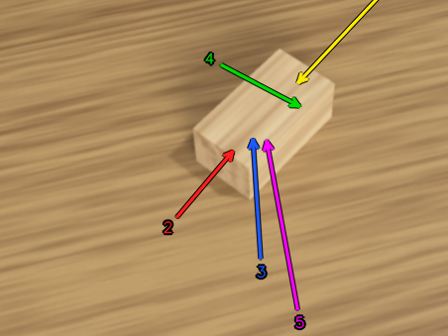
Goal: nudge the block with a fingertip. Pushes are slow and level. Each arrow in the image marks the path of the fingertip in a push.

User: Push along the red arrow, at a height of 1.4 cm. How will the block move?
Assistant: It slides along with almost no turn.
